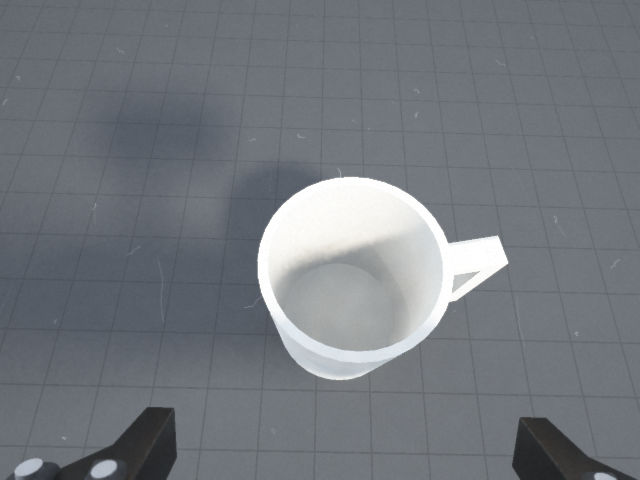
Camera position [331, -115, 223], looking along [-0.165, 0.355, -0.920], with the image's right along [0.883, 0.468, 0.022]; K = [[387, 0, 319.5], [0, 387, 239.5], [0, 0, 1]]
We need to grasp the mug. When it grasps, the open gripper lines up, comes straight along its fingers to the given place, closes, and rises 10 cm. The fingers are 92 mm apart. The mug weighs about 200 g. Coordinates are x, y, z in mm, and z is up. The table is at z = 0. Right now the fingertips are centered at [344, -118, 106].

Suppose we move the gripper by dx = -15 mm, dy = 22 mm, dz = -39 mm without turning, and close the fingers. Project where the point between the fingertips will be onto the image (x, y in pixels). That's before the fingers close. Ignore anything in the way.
[329, 354]

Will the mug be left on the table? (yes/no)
yes
